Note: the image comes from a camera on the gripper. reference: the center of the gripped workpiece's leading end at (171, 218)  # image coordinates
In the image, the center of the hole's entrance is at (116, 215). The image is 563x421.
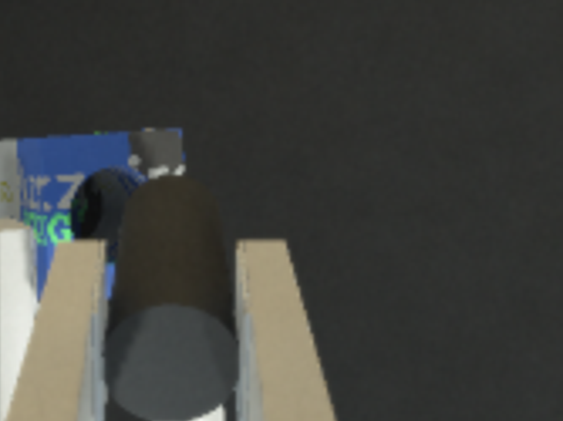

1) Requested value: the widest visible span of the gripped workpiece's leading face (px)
98 px
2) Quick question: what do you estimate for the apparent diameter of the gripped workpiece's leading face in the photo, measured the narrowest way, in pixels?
87 px
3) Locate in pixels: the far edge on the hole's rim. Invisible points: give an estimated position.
(161, 223)
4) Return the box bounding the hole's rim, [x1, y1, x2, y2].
[69, 166, 162, 265]
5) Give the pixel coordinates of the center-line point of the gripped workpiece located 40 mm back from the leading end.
(171, 355)
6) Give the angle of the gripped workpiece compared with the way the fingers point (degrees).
0°
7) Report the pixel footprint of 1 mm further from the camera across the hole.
4.9
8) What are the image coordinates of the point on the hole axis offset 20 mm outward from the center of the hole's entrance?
(149, 221)
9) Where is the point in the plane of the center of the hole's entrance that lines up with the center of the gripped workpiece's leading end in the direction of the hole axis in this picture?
(141, 213)
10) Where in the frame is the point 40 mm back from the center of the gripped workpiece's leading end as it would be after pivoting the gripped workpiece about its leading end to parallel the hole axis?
(265, 234)
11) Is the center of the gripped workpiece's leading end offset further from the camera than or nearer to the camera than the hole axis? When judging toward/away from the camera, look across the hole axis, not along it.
further
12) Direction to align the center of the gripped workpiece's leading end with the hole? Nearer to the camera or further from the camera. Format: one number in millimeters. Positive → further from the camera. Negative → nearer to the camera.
-5.1
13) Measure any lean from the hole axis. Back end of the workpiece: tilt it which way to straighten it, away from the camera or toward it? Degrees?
Away from the camera, 15°
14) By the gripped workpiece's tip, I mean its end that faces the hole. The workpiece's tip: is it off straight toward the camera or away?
Away, by 15°.
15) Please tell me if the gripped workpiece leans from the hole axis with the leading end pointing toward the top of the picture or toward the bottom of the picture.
up
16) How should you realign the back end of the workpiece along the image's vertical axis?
Tilt it up
